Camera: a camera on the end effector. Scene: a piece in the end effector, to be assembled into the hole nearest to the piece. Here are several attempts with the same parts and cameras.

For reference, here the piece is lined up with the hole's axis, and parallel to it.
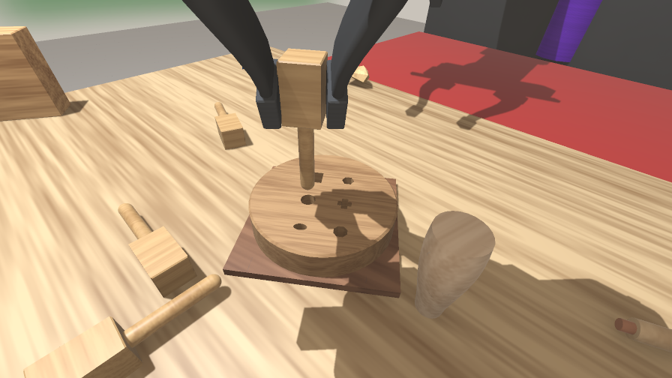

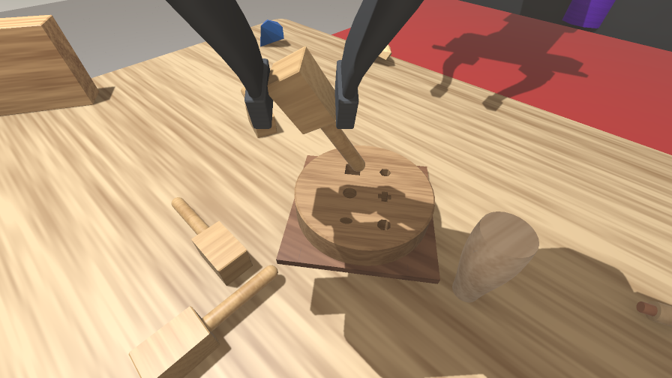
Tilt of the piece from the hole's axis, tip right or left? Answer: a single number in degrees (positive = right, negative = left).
30

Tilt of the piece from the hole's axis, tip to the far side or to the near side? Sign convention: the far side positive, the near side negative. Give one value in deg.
8

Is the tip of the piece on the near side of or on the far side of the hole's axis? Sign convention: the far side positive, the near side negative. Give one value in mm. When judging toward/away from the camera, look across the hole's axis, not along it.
0.9
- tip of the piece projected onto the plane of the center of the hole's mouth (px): (358, 192)
